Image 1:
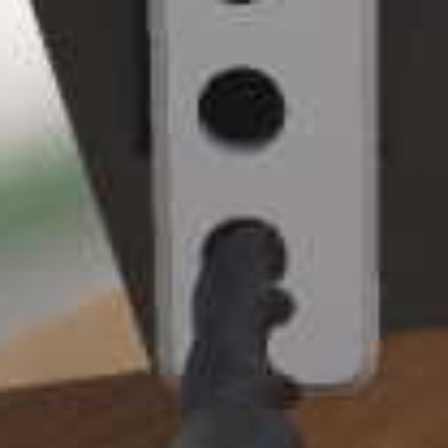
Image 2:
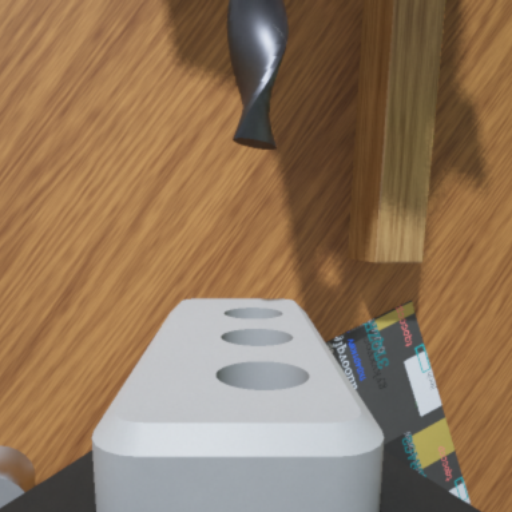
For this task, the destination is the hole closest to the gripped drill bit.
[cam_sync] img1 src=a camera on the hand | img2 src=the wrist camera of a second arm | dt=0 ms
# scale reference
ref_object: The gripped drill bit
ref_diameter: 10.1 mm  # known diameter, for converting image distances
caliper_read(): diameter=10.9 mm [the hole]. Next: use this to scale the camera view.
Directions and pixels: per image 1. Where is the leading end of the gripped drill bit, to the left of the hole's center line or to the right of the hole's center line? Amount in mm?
Left, 0.1 mm
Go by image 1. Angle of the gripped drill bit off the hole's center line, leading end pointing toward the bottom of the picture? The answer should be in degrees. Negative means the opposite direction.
-7
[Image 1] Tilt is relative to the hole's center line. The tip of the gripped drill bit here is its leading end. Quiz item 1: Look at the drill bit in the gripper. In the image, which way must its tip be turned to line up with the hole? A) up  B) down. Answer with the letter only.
B
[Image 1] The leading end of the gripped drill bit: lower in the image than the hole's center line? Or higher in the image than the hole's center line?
Higher
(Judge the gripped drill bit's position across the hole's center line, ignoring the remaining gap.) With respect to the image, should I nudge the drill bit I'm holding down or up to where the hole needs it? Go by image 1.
down
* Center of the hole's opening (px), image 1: [243, 260]
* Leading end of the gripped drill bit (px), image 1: [244, 260]
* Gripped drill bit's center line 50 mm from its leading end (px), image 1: [240, 420]
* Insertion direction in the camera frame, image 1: [0.01, -0.14, 0.99]
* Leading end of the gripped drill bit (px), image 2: [255, 144]
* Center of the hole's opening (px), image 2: [253, 313]
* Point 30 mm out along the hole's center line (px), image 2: [254, 143]
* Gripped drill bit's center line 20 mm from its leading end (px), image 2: [257, 17]
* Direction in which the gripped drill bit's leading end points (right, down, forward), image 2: [-0.02, 1.00, 0.10]
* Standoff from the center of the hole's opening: 29.4 mm
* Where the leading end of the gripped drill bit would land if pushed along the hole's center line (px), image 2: [254, 317]
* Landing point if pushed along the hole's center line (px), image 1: [242, 227]
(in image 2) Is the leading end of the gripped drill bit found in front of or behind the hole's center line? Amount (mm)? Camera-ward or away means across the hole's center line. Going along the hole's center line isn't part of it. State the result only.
In front, 4.0 mm
